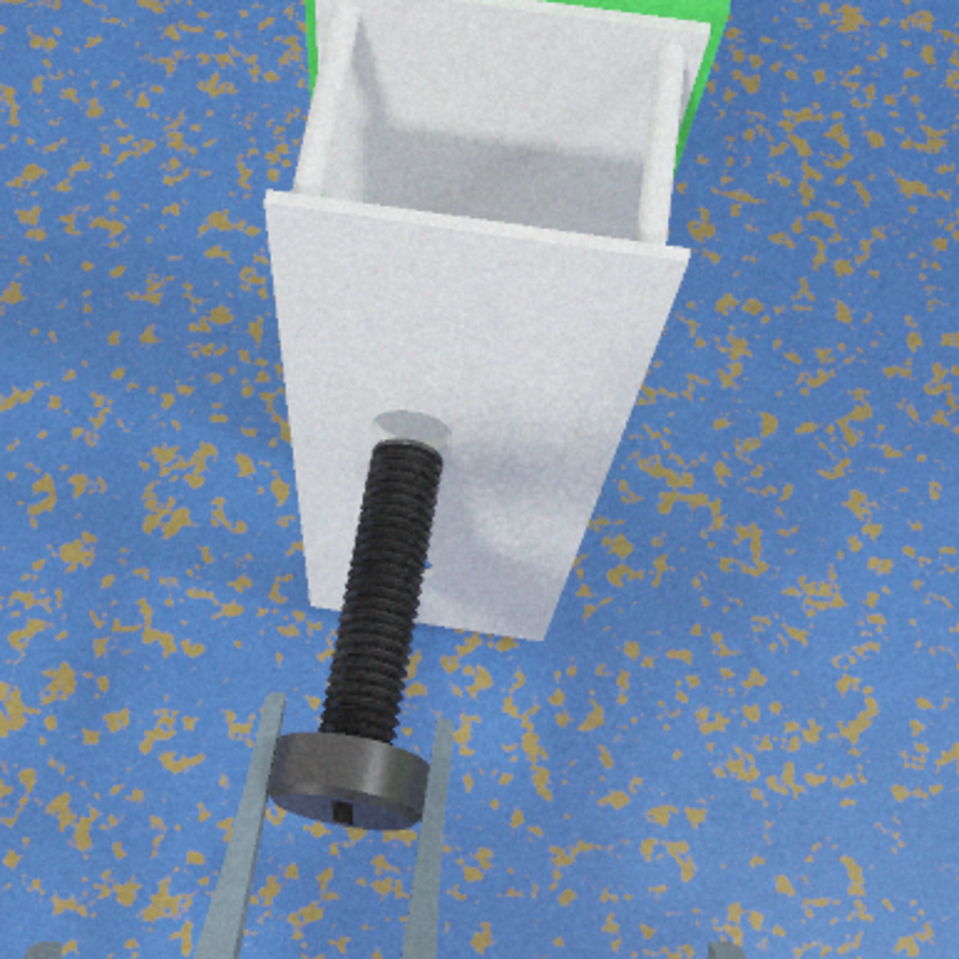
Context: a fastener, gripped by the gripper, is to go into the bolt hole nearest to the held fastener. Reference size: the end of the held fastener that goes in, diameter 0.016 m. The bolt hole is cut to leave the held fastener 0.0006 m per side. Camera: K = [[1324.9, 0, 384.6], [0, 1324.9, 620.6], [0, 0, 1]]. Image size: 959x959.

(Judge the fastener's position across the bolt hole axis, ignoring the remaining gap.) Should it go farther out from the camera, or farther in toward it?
Farther in toward the camera, 3.7 mm.
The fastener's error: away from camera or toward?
Away from the camera.
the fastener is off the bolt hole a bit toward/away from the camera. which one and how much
away, 3.7 mm
